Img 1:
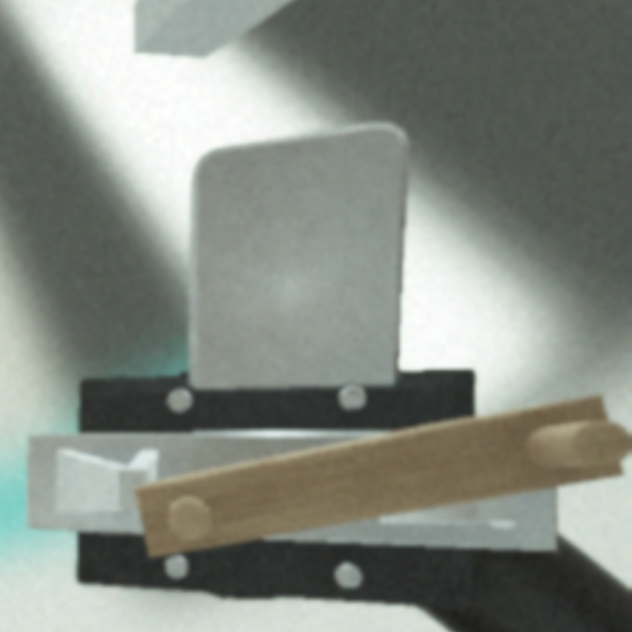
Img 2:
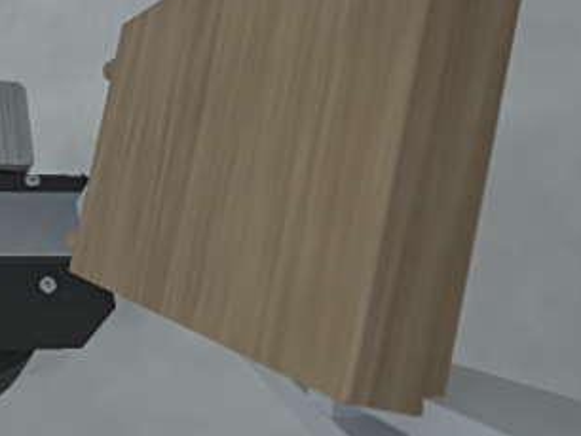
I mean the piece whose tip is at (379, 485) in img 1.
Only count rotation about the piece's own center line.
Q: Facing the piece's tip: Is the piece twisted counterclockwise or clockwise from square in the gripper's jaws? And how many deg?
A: 14 degrees counterclockwise
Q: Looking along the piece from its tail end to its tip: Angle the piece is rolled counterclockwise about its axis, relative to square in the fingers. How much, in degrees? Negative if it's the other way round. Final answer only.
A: -14
